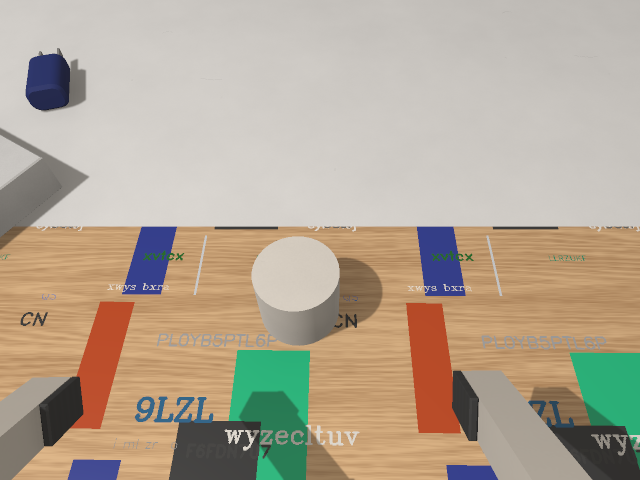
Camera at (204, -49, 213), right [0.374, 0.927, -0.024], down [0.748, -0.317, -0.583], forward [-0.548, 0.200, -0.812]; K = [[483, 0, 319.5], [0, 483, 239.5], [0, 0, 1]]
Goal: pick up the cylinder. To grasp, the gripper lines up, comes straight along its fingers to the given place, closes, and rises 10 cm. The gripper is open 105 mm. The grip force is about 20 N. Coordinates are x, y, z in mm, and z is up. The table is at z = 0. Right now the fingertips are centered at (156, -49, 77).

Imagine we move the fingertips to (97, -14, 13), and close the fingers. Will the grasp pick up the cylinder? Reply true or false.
true

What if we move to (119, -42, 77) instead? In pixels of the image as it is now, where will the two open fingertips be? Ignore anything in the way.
(91, 283) and (410, 277)
